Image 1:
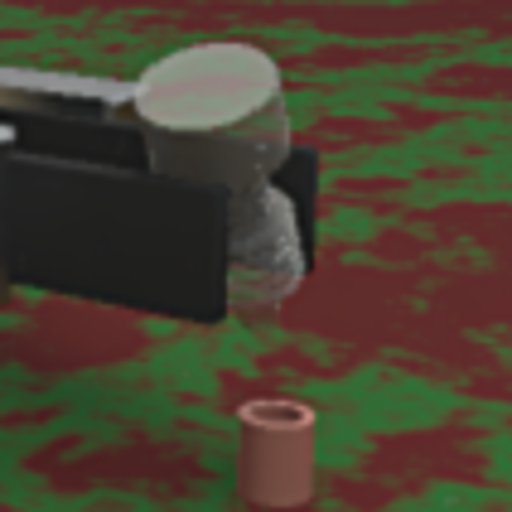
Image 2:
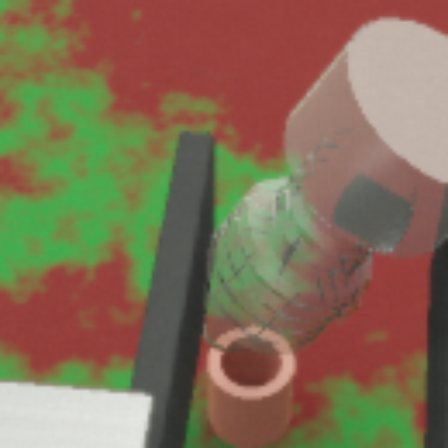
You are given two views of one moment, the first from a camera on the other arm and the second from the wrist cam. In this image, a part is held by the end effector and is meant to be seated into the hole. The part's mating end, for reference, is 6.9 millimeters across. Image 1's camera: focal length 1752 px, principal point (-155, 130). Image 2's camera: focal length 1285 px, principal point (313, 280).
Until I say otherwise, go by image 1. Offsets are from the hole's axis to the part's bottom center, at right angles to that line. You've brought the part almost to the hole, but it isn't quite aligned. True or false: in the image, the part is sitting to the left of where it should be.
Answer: True
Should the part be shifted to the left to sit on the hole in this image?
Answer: No
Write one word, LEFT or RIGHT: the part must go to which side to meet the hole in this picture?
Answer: RIGHT
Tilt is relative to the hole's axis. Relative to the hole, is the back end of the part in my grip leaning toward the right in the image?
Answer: No
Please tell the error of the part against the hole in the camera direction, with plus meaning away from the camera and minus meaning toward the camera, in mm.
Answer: +5.3 mm
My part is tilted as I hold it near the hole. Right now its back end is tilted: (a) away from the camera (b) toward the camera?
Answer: b
